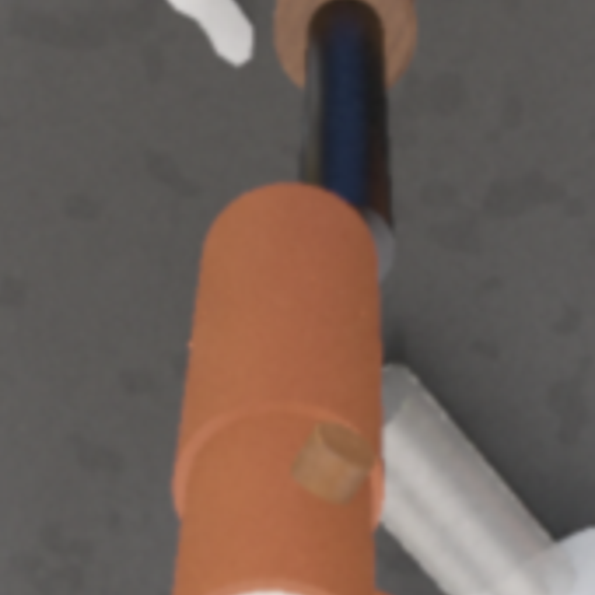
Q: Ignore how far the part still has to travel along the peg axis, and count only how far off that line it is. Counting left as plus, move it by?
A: -3.5 mm
